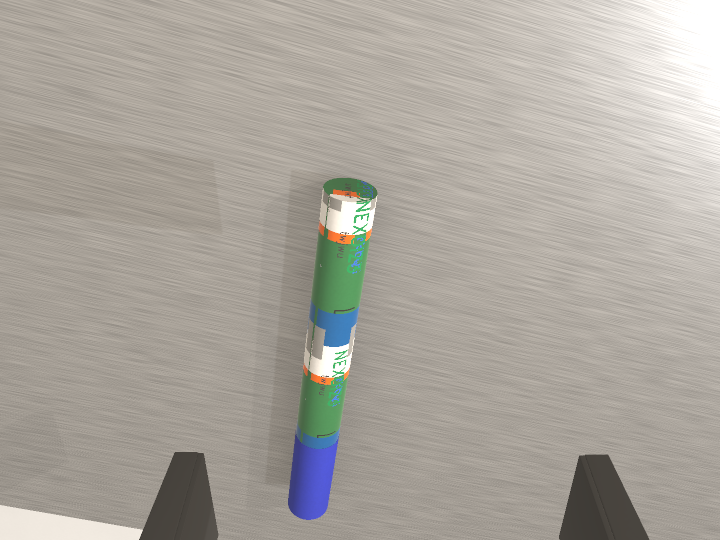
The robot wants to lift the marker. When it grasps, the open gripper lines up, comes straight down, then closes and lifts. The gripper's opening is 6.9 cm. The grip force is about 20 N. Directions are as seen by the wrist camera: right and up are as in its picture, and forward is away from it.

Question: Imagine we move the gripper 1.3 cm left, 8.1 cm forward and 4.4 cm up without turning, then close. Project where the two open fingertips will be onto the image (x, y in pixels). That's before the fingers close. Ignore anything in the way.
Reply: (227, 268) and (447, 269)

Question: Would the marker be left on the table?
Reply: No

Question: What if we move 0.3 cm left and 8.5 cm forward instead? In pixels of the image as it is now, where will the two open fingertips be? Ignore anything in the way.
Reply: (261, 406) and (477, 408)

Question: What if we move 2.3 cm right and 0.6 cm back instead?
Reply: (329, 505) and (703, 508)

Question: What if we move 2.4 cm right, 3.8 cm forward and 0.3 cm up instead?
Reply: (339, 430) and (616, 432)
